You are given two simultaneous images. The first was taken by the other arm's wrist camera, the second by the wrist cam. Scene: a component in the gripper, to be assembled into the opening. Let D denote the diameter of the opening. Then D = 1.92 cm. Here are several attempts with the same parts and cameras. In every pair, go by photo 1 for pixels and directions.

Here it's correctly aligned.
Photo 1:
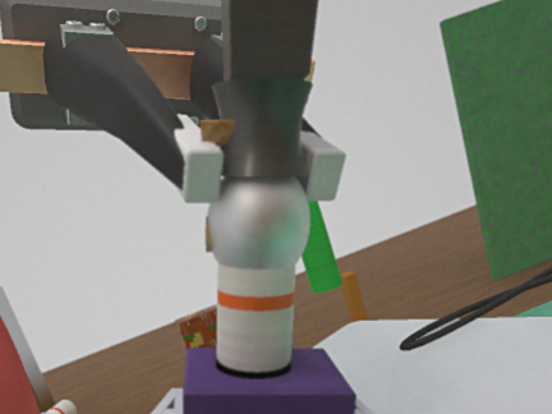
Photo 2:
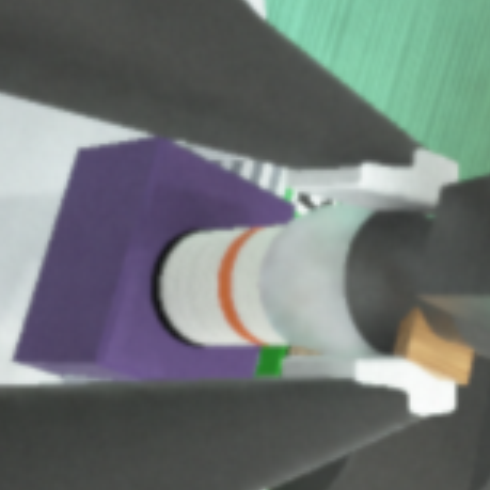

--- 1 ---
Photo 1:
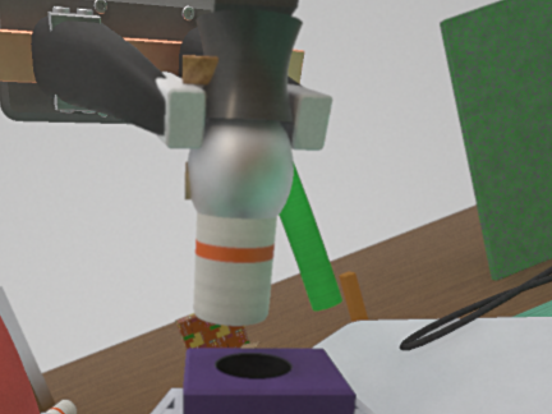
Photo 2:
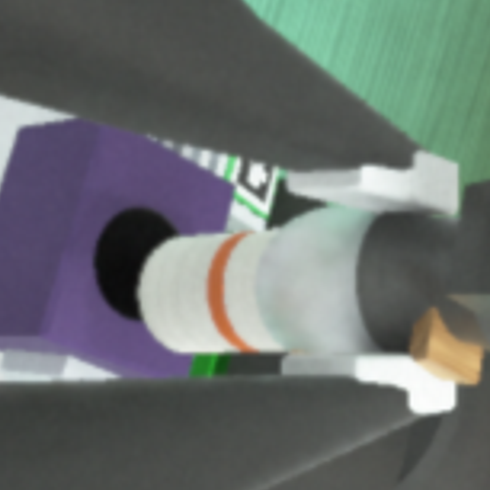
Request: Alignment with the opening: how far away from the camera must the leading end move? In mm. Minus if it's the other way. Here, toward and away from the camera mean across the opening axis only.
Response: -0.3
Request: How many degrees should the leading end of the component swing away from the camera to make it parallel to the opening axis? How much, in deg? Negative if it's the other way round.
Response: -3
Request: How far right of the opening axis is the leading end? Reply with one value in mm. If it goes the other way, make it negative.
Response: -6.0

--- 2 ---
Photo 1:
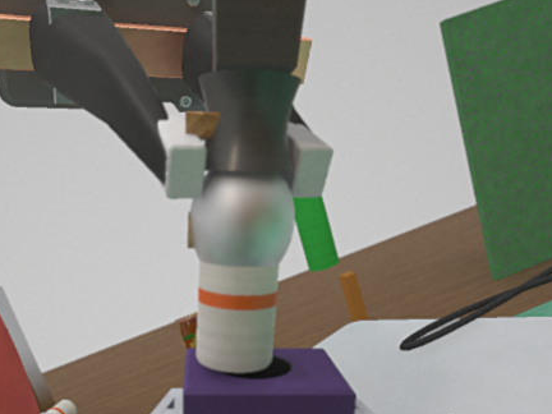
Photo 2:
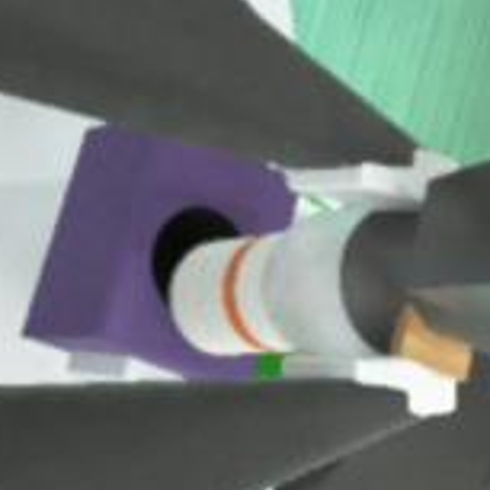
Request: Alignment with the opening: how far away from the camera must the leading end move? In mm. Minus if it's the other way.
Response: 3.4
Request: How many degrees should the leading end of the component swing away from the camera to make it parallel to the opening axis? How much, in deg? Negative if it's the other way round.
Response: 1
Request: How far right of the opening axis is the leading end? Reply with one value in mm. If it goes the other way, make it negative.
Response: -5.0

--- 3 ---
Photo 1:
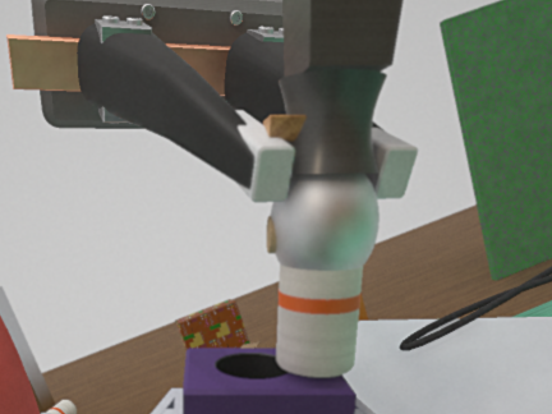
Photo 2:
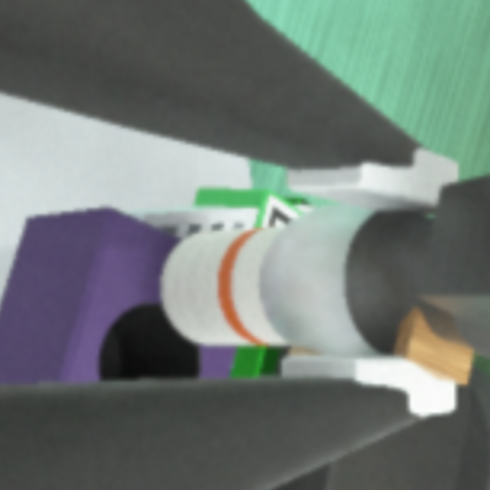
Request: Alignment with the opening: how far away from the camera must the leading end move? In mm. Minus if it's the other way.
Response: 2.4
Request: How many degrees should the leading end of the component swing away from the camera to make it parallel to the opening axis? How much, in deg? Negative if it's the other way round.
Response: 0
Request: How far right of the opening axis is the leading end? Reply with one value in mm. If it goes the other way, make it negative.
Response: 15.1
